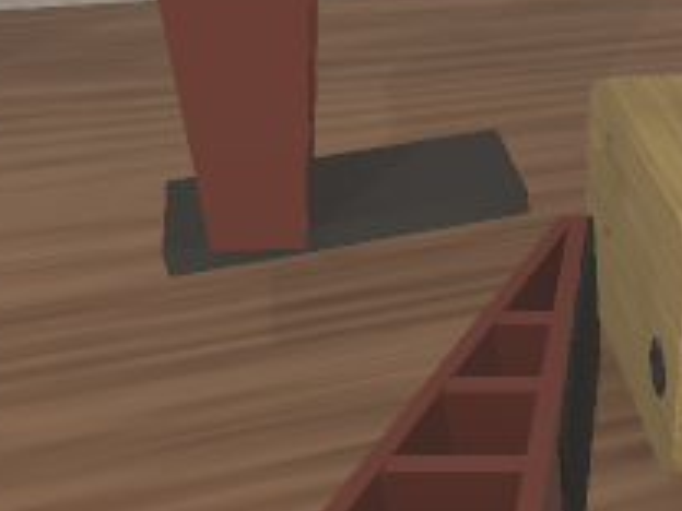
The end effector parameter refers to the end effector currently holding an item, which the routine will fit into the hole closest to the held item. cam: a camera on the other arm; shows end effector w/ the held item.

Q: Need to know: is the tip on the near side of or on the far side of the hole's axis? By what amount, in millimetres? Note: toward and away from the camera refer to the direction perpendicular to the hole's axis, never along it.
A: Hard to tell from this view: probably between 8.0 mm to the near side and 6.0 mm to the far side. A closer look or another angle would help.
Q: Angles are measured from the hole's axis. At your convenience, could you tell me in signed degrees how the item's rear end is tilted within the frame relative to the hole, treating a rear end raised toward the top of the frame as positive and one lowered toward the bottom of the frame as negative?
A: -6.7°
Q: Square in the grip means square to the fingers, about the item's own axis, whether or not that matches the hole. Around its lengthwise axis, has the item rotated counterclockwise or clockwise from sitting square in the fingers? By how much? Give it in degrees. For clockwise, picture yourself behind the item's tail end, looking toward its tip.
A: clockwise, 13.2°
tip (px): (512, 168)
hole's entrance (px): (609, 163)
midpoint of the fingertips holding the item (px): (266, 223)
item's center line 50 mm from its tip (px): (264, 210)
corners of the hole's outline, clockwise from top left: (595, 123), (626, 179), (625, 207), (594, 148)
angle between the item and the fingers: 98.3°
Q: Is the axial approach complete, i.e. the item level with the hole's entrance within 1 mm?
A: no
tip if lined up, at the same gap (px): (509, 168)
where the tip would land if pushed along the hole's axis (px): (614, 163)
